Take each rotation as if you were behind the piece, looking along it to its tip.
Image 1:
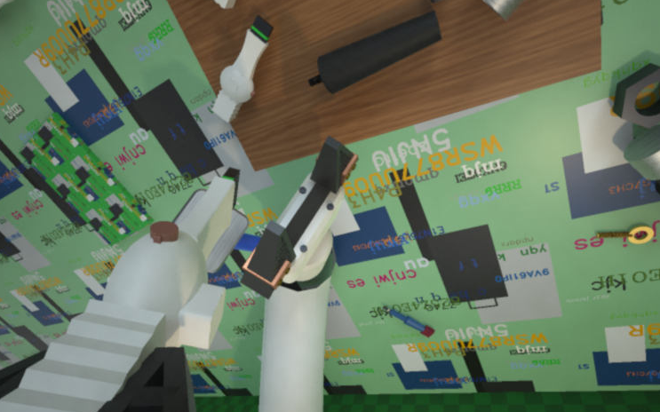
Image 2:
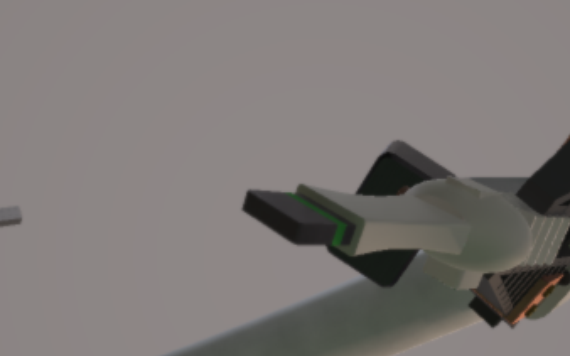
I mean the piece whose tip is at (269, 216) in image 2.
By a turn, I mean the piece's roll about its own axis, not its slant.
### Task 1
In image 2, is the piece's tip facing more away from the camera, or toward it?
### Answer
Toward

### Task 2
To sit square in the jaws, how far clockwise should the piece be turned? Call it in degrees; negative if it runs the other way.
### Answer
-17

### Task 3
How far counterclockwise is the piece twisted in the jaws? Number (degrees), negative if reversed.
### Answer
-17
